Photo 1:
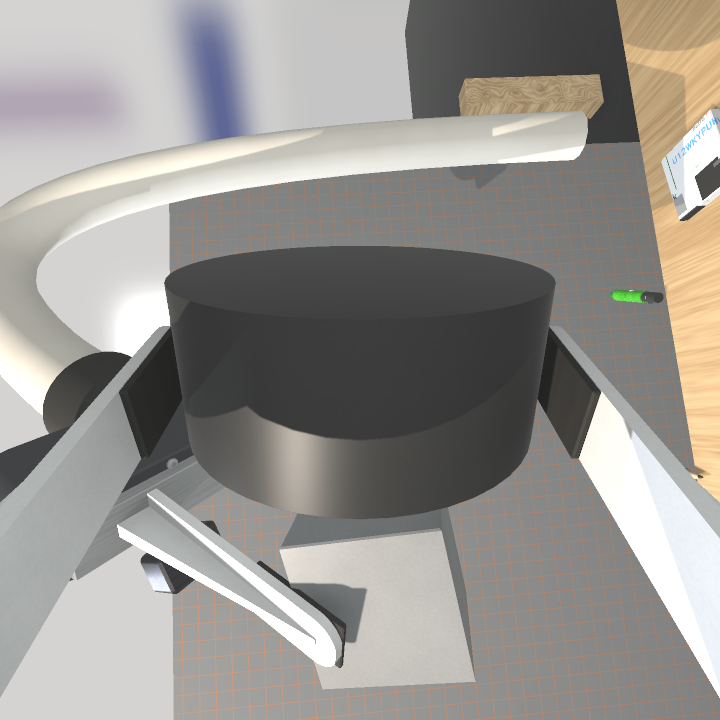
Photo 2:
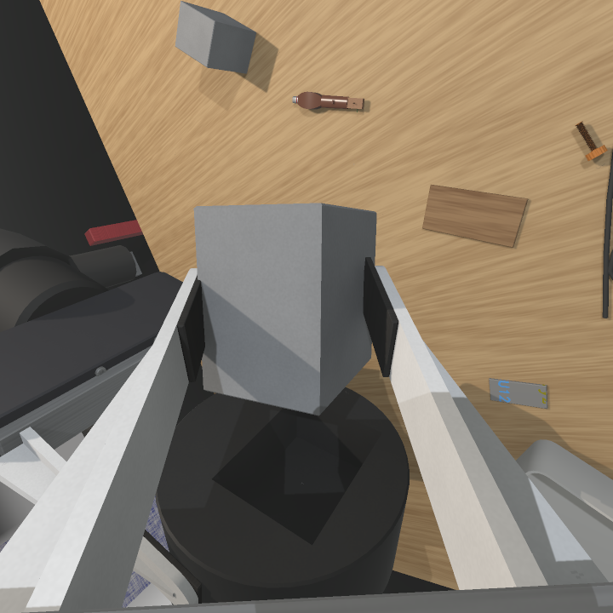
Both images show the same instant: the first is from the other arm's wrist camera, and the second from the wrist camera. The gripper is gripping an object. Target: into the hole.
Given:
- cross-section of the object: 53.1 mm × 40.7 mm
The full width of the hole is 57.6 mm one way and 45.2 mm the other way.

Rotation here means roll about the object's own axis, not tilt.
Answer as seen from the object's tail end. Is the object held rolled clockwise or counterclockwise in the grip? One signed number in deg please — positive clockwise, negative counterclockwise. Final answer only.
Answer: 28
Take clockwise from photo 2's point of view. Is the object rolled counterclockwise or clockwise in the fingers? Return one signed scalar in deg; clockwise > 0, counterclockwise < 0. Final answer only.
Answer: 28
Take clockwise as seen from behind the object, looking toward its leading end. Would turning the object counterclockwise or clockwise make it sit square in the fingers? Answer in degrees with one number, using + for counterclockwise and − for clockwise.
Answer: 28
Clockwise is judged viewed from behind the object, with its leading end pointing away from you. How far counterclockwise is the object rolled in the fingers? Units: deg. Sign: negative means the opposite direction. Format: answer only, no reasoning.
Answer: -28
